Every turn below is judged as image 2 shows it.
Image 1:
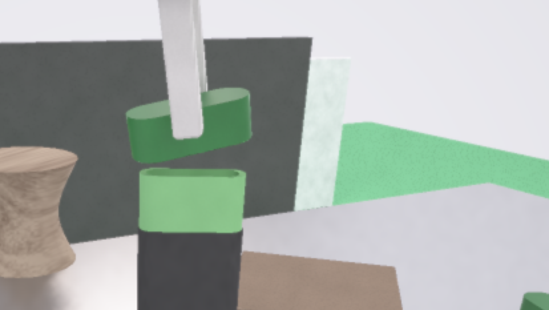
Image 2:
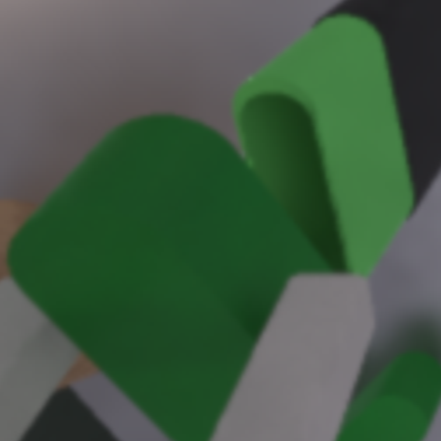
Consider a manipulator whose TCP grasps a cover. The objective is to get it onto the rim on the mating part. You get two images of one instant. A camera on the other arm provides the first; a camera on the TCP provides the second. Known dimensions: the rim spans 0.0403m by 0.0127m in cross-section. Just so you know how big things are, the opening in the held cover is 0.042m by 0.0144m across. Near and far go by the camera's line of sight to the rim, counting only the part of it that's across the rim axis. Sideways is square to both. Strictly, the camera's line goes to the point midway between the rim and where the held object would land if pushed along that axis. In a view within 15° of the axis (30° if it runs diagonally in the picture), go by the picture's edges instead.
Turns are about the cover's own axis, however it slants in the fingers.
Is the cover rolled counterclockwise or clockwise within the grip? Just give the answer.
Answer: Counterclockwise
